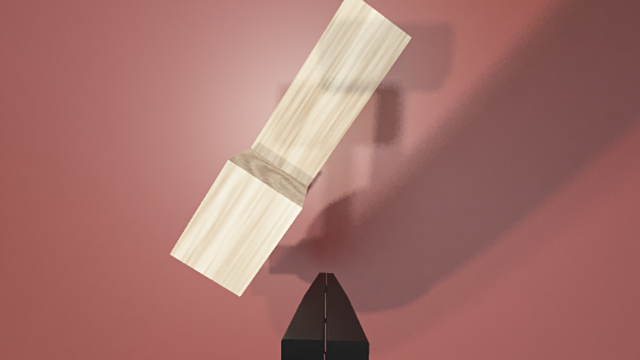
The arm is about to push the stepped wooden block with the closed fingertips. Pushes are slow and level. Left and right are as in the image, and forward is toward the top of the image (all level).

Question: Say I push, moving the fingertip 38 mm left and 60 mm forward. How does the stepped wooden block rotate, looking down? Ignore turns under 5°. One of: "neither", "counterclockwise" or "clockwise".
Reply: clockwise

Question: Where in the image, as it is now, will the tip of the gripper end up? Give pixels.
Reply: (250, 170)

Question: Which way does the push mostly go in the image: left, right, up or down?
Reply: up

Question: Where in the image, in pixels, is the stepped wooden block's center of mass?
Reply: (277, 169)

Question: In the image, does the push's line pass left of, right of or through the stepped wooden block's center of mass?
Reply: Left of it
